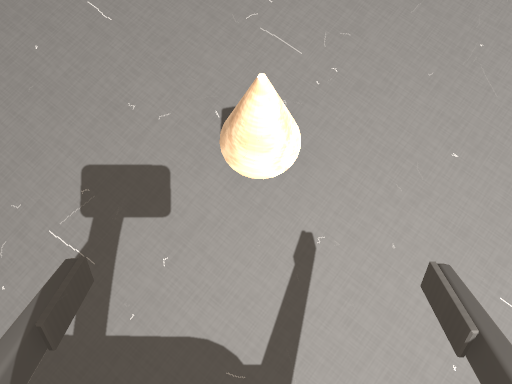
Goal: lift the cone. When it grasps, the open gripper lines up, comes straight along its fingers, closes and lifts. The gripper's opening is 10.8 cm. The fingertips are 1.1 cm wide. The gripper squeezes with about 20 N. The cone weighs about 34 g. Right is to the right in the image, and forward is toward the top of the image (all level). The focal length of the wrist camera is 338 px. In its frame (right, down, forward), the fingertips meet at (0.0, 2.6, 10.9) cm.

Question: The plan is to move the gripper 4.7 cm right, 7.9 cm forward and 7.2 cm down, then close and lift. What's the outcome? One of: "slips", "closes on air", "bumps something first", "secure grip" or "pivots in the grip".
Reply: bumps something first
